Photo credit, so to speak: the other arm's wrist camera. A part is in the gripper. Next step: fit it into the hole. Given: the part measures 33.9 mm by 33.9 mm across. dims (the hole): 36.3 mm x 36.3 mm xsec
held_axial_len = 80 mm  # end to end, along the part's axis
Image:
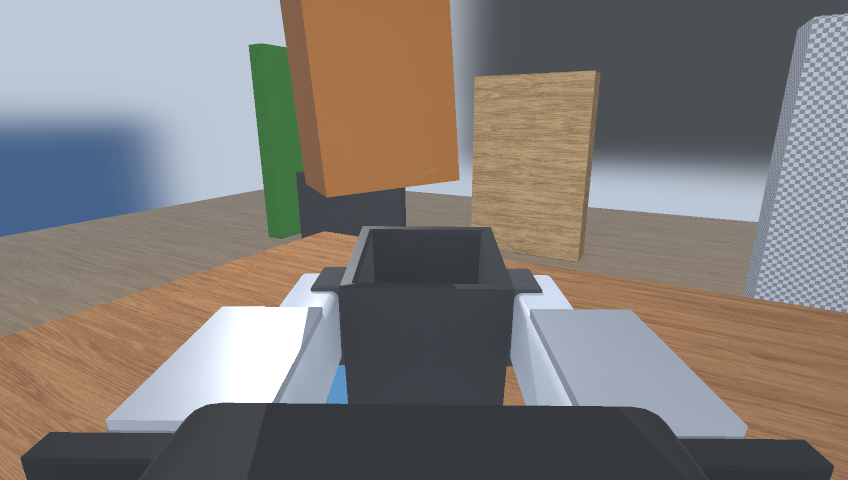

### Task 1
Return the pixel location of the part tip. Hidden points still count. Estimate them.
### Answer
(376, 182)
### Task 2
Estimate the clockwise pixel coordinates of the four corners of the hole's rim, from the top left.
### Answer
(372, 230), (481, 230), (496, 282), (356, 281)
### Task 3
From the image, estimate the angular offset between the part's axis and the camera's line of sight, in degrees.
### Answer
83°
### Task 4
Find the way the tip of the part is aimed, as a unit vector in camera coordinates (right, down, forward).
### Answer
[0.08, 0.97, 0.25]
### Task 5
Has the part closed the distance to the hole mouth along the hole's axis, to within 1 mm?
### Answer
No
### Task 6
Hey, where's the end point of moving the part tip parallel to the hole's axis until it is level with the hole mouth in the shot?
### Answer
(379, 253)
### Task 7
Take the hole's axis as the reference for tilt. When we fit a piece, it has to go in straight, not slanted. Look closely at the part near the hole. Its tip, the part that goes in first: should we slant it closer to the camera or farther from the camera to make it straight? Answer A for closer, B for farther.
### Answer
B
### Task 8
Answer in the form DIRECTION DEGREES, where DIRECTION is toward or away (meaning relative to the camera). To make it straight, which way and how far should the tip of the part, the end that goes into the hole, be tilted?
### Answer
away 8
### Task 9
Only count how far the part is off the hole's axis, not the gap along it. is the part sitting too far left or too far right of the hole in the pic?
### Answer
too far left
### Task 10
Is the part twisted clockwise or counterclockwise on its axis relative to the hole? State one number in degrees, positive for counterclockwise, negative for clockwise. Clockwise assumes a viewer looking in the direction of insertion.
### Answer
+23
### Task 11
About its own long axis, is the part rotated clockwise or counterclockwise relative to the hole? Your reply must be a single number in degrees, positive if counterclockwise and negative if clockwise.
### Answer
+23
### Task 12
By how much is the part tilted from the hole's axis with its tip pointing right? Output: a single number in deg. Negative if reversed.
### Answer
+4
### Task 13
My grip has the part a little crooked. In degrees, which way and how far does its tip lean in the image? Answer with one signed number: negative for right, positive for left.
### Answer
-4°
